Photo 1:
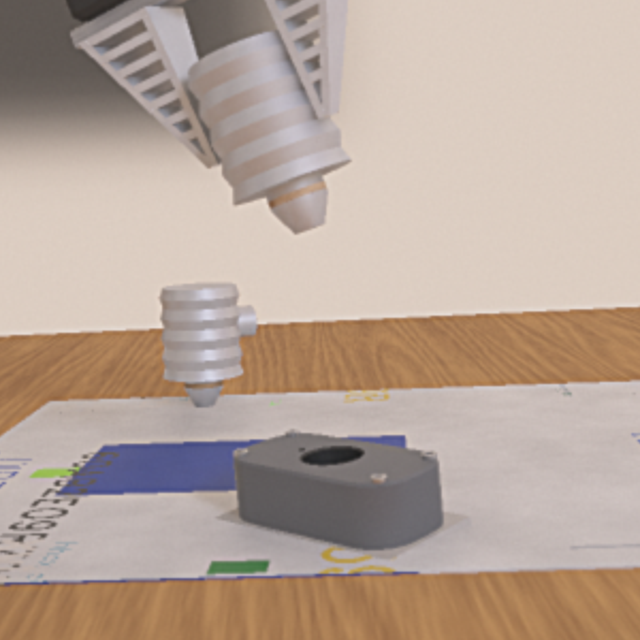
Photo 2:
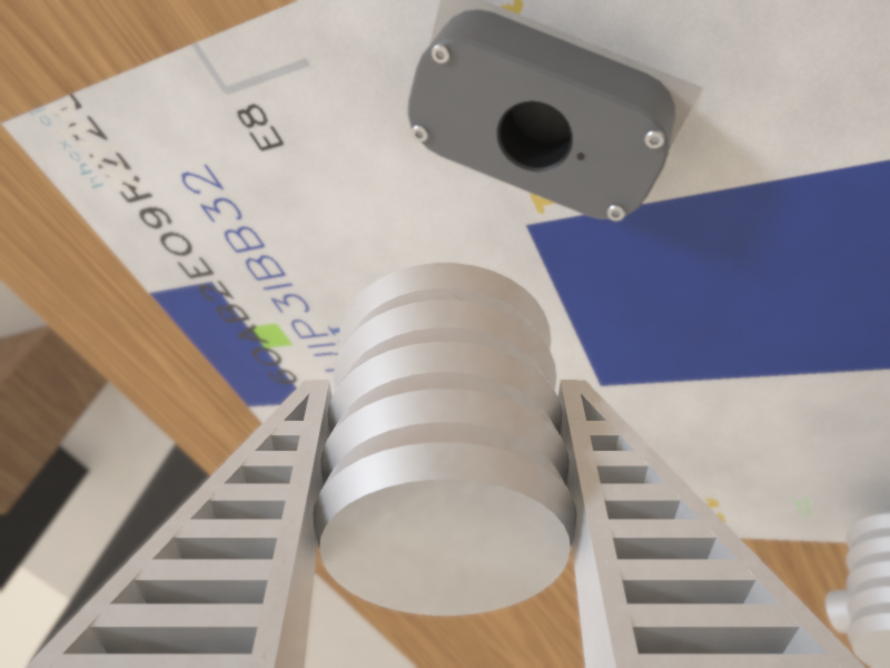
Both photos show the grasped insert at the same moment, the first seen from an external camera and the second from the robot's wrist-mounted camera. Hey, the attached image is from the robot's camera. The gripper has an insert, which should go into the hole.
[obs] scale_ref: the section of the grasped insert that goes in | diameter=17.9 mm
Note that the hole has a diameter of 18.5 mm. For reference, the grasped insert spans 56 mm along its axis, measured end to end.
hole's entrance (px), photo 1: (332, 455)
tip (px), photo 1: (310, 229)
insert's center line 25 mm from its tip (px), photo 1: (280, 149)
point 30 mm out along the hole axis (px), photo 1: (322, 358)
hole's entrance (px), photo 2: (534, 137)
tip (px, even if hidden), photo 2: (444, 293)
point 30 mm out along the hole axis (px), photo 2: (506, 201)
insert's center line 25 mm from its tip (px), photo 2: (444, 390)
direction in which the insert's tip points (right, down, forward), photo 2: [0.00, -0.68, 0.73]
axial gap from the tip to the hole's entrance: 0.0700 m
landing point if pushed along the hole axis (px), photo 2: (526, 120)
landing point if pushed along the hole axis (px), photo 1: (332, 460)

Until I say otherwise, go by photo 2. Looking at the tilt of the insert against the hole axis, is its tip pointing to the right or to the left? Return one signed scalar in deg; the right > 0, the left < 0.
-16

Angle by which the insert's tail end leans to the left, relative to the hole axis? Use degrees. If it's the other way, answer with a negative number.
-16

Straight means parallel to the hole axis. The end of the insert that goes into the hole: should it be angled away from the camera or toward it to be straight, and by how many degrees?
Toward the camera, 6°

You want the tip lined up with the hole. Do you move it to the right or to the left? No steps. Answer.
right

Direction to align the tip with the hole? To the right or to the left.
right

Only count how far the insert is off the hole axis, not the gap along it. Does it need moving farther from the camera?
Yes.
